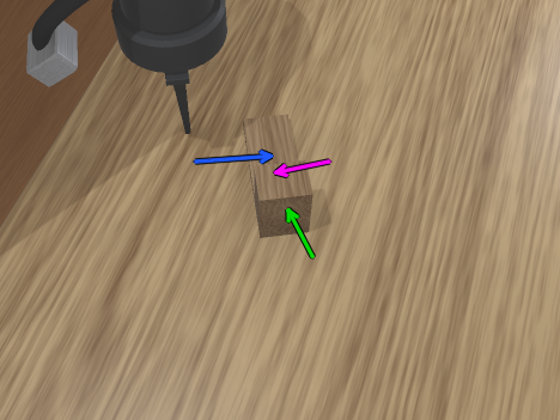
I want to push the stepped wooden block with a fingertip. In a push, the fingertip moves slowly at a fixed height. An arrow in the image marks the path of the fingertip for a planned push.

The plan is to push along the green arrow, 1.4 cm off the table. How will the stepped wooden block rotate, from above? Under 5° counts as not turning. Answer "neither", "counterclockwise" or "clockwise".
neither
